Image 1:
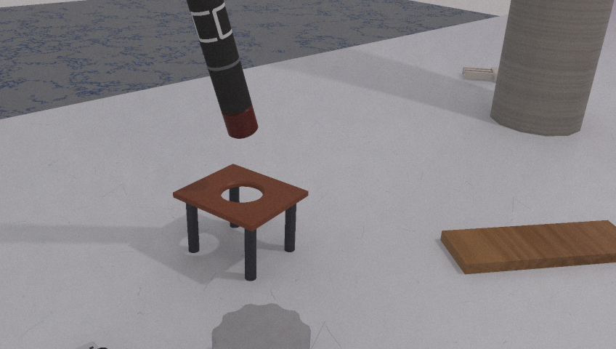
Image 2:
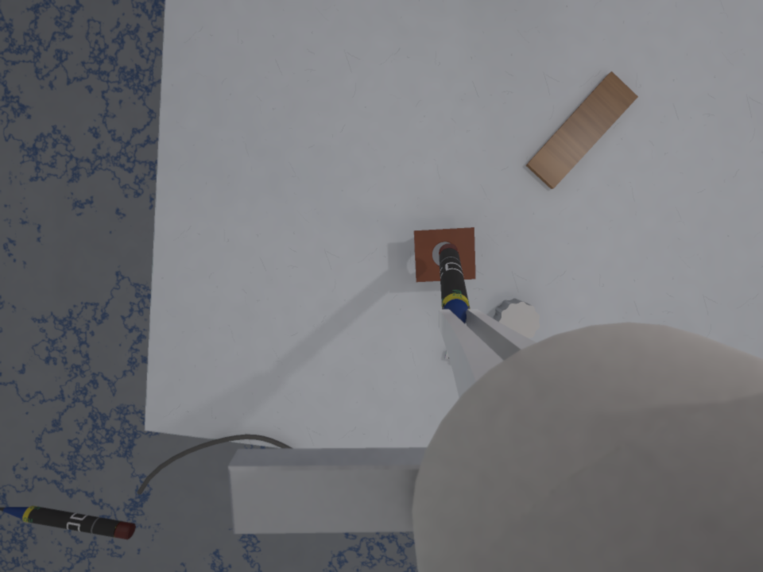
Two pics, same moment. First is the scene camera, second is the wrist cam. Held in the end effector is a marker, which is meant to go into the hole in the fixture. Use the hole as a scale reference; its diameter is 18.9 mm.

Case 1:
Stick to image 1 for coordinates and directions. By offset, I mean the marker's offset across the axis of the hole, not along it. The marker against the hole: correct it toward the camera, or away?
toward the camera
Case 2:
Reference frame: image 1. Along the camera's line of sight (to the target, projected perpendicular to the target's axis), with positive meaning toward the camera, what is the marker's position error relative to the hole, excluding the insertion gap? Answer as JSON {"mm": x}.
{"mm": -2.2}
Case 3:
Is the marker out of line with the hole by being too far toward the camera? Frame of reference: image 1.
No
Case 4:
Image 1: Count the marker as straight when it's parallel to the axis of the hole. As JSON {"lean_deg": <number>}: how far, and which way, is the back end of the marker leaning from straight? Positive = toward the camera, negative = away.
{"lean_deg": 8}
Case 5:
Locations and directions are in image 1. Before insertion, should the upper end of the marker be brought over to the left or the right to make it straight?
right
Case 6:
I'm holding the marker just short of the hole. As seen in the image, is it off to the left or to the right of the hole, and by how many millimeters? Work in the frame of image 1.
To the right, 1.0 mm
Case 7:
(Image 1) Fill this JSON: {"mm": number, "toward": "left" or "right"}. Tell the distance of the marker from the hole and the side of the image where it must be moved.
{"mm": 1.0, "toward": "left"}
